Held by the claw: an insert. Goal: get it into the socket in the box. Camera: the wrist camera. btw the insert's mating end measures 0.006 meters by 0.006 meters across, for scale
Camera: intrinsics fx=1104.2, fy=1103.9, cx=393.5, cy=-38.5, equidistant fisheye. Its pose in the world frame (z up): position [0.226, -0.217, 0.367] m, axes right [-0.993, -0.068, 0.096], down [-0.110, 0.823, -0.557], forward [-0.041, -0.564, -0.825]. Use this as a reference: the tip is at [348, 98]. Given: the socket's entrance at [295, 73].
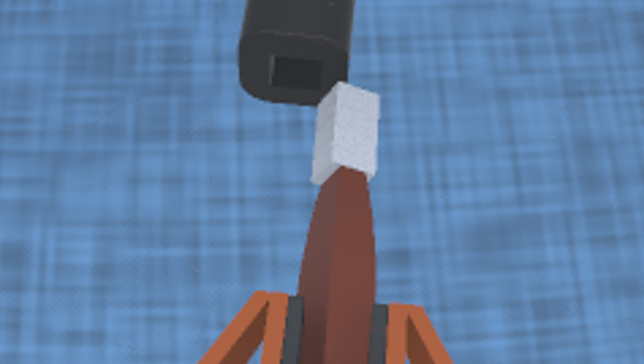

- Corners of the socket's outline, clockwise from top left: [270, 55], [321, 60], [320, 90], [270, 86]
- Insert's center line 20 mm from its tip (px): [339, 232]
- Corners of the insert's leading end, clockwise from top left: [338, 80], [379, 94], [358, 116], [318, 102]
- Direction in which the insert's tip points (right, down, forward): [0.03, -0.74, 0.67]
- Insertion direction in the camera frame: [0.05, -0.74, 0.67]
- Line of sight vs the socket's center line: 54°
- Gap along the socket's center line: 3.7 mm
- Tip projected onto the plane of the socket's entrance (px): [351, 76]

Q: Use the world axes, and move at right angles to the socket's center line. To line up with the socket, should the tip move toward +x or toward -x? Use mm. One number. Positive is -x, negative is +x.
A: -7.4

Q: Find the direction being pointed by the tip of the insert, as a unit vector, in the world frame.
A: [0.02, -0.99, -0.14]

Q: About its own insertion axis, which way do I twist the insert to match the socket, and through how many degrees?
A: Counterclockwise, through 24 degrees.

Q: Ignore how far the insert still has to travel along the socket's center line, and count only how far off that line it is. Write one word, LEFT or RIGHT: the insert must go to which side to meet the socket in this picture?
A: LEFT

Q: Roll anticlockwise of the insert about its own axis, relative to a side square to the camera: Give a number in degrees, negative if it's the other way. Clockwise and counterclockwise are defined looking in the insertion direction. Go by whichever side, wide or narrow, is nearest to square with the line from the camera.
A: -24

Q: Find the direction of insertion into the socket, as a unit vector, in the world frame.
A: [0.00, -0.99, -0.14]

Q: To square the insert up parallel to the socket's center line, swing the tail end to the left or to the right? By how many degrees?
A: Left, 1°
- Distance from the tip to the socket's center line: 7.5 mm
